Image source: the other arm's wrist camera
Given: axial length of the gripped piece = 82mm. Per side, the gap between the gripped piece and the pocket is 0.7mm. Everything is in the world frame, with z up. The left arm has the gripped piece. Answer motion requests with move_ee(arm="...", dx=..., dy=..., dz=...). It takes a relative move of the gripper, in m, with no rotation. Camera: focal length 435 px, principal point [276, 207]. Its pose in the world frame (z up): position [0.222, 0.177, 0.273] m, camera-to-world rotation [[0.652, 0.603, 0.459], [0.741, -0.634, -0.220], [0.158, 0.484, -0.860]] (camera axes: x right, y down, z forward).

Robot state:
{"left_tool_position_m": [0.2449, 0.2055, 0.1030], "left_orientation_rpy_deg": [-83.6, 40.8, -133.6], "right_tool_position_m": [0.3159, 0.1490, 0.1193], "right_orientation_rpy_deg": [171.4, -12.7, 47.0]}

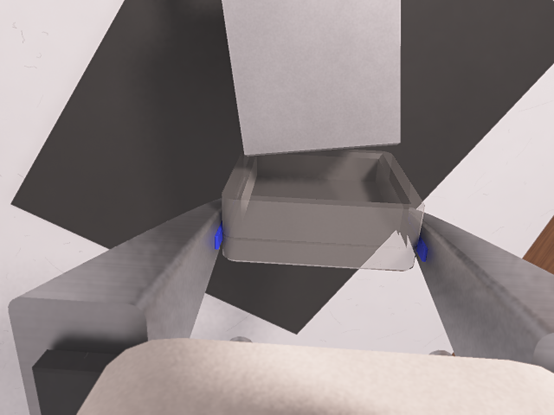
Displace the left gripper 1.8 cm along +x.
move_ee(arm="left", dx=0.0180, dy=0.0000, dz=0.0000)
